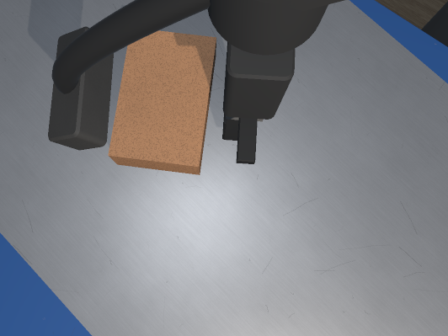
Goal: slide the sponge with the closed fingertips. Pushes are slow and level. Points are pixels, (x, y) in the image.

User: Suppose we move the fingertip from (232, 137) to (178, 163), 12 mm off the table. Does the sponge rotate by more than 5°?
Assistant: Yes
